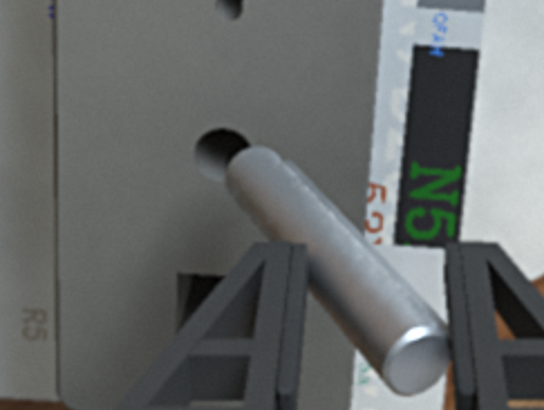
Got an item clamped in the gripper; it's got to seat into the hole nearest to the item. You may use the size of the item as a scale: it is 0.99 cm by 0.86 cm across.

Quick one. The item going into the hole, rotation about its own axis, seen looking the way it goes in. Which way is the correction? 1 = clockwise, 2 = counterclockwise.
1
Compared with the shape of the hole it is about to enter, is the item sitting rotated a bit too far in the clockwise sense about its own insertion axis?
No
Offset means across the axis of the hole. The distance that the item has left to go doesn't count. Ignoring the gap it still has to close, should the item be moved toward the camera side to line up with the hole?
No
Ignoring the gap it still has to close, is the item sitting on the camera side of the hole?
Yes
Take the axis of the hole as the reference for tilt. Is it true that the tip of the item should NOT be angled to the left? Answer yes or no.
yes
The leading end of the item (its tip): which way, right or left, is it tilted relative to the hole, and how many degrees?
Left, 26°
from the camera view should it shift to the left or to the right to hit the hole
to the left
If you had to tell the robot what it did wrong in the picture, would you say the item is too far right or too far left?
I'd say it's too far right.
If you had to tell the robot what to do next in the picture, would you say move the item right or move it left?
I'd say move it left.
